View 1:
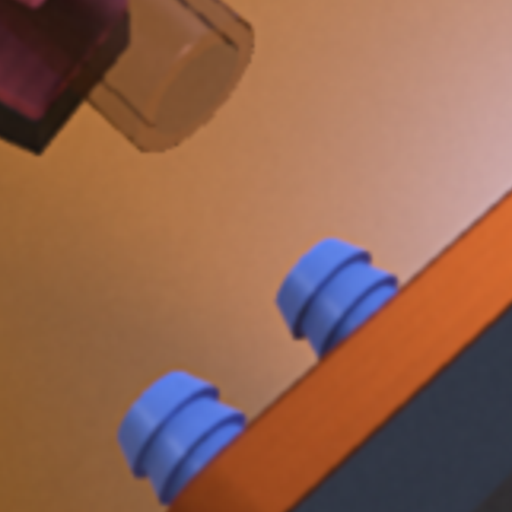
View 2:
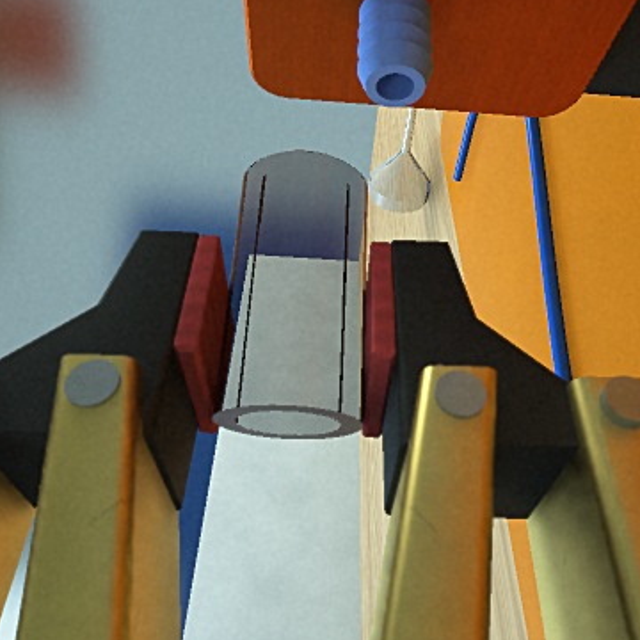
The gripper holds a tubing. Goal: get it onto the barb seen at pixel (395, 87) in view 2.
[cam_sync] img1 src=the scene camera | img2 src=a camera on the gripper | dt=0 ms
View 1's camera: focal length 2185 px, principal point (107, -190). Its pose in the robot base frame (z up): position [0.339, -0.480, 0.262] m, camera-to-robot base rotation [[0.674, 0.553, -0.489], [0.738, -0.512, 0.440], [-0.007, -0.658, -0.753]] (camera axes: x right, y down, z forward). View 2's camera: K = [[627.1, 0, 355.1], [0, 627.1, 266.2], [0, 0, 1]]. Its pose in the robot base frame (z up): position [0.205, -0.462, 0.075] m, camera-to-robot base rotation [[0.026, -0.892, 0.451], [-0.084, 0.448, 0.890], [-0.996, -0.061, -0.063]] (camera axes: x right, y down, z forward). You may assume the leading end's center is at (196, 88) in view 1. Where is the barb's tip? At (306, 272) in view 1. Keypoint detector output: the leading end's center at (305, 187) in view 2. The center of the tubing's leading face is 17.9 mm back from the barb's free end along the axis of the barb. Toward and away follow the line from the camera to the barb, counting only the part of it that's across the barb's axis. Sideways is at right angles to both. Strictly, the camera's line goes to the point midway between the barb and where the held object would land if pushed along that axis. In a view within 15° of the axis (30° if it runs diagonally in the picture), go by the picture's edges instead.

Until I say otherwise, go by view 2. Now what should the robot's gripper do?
Shift the tubing 12 mm to the right and 1 mm toward the viewer. Then push it straight on.
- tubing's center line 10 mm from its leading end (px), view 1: (129, 29)
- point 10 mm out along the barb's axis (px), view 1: (237, 209)
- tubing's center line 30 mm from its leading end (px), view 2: (289, 406)
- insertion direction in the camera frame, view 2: [0.03, -0.89, 0.45]
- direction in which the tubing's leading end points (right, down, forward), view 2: [0.03, -0.89, 0.45]
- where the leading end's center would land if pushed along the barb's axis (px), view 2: (313, 87)
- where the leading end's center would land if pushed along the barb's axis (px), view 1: (324, 202)
